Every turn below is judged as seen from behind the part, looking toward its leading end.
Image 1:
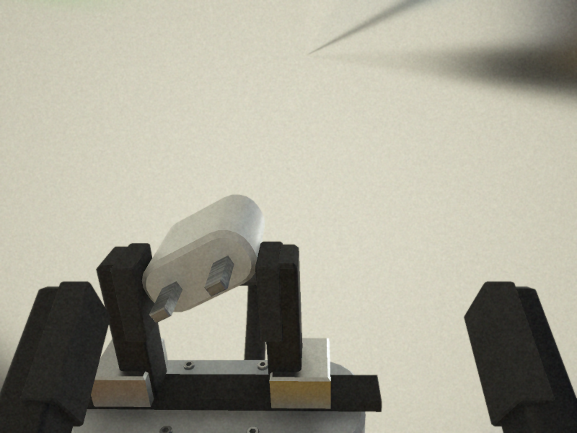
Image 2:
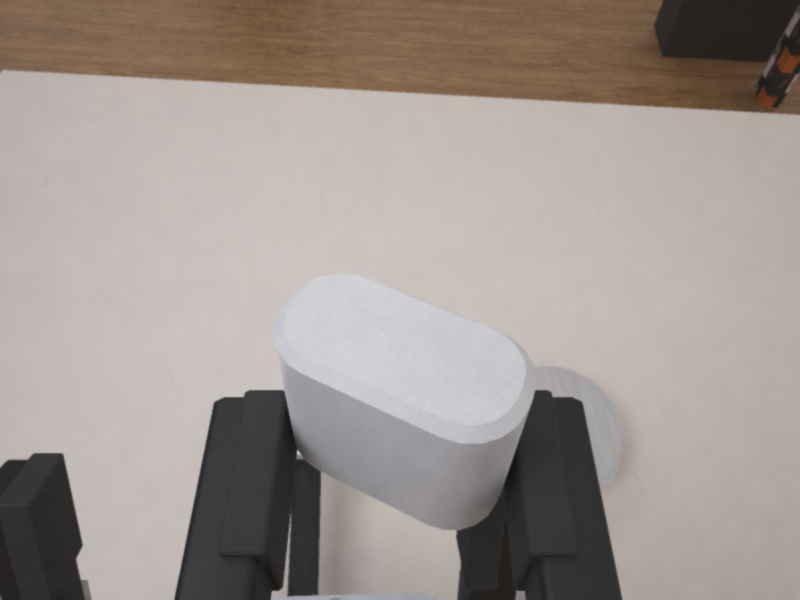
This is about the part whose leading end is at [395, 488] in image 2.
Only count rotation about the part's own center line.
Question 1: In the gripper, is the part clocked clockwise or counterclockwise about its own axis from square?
Clockwise
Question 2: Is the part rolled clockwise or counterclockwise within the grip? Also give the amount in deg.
27° clockwise
